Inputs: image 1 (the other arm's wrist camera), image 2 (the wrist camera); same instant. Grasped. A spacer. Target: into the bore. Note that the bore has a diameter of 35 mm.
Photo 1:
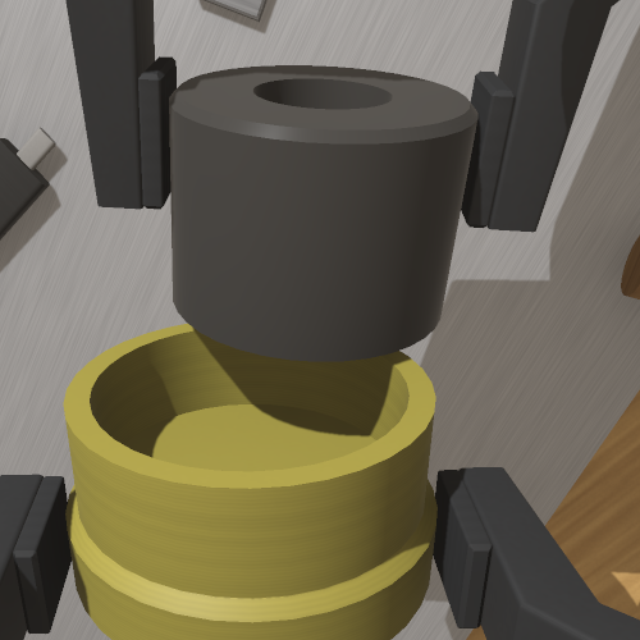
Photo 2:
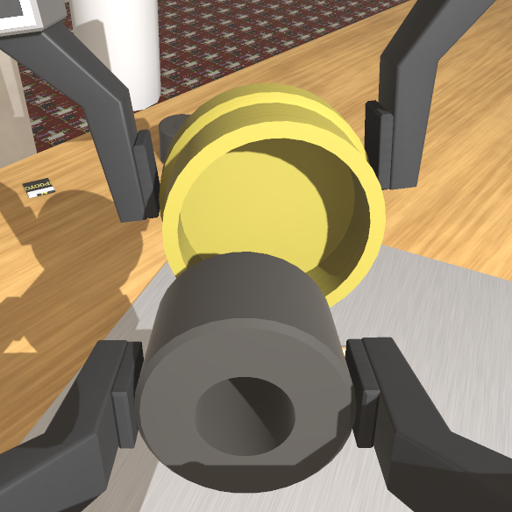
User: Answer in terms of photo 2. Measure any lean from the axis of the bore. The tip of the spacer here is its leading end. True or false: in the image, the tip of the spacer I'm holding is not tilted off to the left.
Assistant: True
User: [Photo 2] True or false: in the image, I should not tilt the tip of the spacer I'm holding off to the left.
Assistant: False
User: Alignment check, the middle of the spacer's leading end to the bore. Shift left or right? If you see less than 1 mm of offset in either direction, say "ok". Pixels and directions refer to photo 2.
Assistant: right
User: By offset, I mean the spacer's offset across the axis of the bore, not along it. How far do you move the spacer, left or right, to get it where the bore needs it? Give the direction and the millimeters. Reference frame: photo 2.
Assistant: 8.8 mm right
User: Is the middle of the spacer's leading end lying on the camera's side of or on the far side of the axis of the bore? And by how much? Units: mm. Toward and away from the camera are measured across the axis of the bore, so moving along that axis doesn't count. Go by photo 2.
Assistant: far side, 18.3 mm
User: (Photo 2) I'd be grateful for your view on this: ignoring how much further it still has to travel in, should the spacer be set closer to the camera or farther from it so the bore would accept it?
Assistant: closer
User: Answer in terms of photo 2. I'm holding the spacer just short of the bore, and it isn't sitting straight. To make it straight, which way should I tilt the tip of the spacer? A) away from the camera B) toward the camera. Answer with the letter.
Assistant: B
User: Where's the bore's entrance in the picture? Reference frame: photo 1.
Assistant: (248, 385)
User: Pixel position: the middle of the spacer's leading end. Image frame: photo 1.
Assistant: (306, 294)
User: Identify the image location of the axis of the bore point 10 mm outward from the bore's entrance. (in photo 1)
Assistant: (247, 300)
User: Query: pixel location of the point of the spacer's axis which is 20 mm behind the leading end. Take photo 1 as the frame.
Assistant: (318, 137)
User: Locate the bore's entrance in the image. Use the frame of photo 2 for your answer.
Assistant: (273, 234)
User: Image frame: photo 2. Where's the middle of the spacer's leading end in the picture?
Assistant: (243, 333)
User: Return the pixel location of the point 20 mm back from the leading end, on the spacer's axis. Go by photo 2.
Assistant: (244, 398)
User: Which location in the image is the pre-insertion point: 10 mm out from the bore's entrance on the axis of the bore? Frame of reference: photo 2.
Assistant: (280, 260)
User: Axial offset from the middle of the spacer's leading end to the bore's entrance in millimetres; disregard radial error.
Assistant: 3.6 mm
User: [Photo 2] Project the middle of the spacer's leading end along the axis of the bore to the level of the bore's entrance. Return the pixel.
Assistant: (242, 322)
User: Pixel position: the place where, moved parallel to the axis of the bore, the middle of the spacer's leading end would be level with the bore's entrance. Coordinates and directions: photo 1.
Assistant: (305, 320)
